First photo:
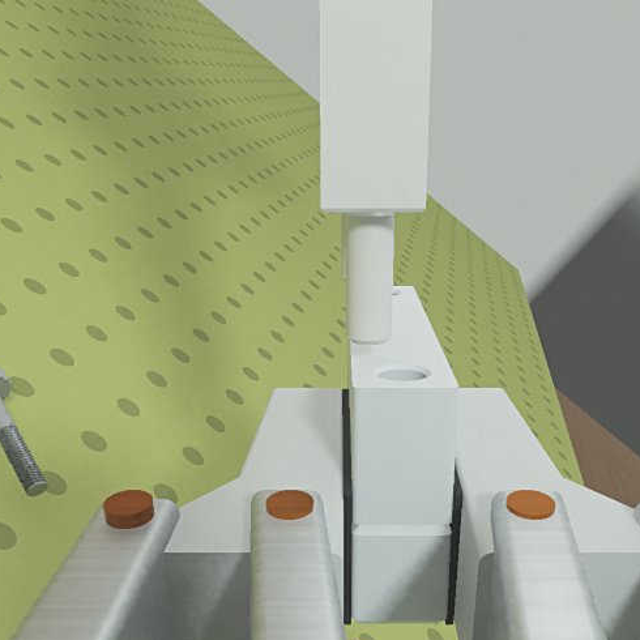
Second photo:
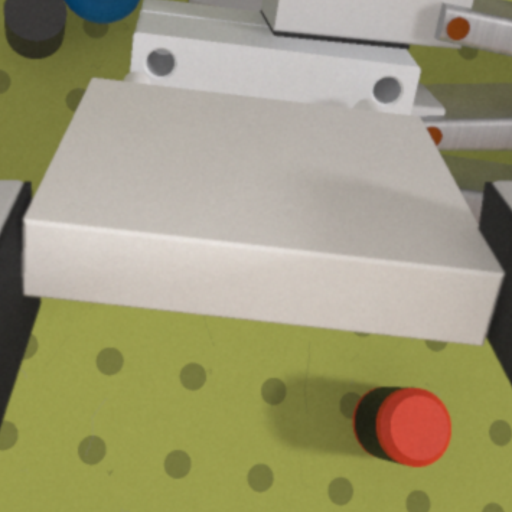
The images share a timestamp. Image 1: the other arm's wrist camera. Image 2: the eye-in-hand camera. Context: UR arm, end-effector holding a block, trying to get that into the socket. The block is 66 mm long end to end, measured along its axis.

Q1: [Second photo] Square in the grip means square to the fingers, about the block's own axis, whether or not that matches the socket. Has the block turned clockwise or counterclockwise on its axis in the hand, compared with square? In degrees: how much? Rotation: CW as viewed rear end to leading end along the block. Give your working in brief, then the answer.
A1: Across its leading end, its midline runs from [124, 81] to [378, 111]
Square in the fingers, that would run from [123, 95] to [380, 98]
So it's rolled about 6° clockwise
Answer: 6 degrees clockwise
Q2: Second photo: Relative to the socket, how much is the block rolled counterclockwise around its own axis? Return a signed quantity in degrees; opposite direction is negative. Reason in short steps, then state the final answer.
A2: Across its leading end, its midline runs from [124, 81] to [378, 111]
Matched to the socket, that would run from [124, 80] to [378, 113]
So it's rolled about 1° counterclockwise
Answer: +1
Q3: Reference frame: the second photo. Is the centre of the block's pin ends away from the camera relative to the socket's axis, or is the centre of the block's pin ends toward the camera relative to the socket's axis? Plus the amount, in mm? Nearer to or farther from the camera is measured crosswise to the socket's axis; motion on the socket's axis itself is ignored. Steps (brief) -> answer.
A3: The second photo: leading end at [251, 96], socket at [274, 77]
The first photo: leading end at [361, 305], socket at [390, 324]
Let g be the gap along the axis, d the offset away from the second photo's camera, and s the offset to the right in the second photo
s ≈ -4.8 mm
In the second photo it looks 2.5 mm out along the axis: 0.32 g + 0.95 d + 0.04 s = 2.5
In the first photo it looks 2.5 mm out along the axis: 0.97 g - 0.09 d - 0.22 s = 2.5
Solving: g = 1.7 mm, d = 2.3 mm
Answer: 2.3 mm away
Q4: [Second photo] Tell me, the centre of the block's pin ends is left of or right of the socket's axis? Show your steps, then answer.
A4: Leading end at [251, 96], socket at [274, 77]
Gap along the axis ≈ 1.7 mm
Pushed straight in, it lands at [251, 93]
Its miss has a component of 25.8 px left
Scale that way ≈ 5.43 px/mm
Offset = 25.8 / 5.43 = 4.8 mm
Answer: Left
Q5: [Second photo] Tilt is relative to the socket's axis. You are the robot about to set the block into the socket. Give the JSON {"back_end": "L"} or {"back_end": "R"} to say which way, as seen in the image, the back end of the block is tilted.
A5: {"back_end": "L"}
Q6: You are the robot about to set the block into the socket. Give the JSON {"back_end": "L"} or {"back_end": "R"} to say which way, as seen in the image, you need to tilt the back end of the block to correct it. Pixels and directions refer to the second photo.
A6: {"back_end": "R"}
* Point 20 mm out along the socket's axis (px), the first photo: [393, 165]
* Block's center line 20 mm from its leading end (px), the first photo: [362, 149]
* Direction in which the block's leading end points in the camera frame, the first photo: [0.00, 0.96, 0.29]
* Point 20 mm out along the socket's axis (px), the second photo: [283, 116]
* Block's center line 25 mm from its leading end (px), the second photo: [254, 149]
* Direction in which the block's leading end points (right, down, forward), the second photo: [0.02, -0.41, 0.91]
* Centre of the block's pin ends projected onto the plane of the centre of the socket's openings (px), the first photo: [361, 317]
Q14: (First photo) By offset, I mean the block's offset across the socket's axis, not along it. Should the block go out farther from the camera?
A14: No
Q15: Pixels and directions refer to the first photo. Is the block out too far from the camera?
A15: Yes
